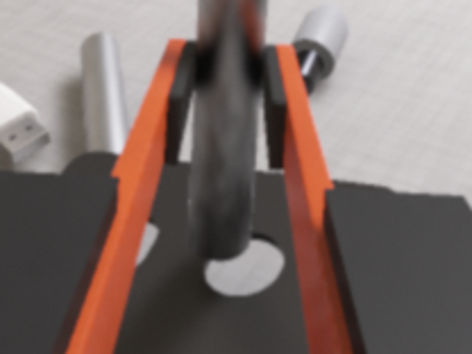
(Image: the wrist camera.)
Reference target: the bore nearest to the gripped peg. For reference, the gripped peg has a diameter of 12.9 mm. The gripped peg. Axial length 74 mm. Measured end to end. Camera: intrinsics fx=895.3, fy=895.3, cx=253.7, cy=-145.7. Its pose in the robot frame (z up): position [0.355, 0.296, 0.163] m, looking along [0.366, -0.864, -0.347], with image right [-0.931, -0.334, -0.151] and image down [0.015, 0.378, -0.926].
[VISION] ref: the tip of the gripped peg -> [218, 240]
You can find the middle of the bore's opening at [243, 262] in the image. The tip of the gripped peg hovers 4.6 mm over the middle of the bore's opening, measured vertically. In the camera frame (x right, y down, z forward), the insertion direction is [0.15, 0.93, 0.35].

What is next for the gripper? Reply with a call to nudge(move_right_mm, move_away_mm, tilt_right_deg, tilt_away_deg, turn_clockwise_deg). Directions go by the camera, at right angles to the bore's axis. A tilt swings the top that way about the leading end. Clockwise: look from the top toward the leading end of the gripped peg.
nudge(4.1, -2.5, -12, 2, 0)
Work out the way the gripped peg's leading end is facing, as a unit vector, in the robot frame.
[0.20, 0.08, -0.98]
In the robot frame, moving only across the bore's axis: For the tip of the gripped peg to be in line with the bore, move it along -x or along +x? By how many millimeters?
4.8 mm -x
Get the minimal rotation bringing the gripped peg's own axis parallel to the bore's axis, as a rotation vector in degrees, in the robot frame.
[-4, 11, 0]
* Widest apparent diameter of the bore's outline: 81 px
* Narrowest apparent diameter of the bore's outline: 61 px
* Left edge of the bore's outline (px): [204, 272]
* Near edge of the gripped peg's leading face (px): [222, 261]
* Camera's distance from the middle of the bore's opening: 20.0 cm
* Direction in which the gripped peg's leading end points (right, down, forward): [-0.06, 0.94, 0.34]
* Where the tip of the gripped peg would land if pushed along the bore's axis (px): [222, 258]
